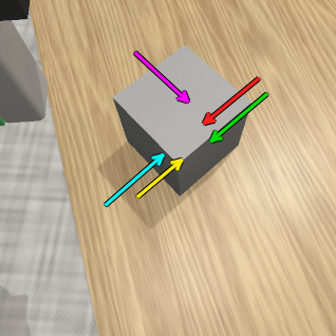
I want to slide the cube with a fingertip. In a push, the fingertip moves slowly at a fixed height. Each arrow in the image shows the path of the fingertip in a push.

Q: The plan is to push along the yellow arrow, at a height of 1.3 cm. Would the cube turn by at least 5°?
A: Yes
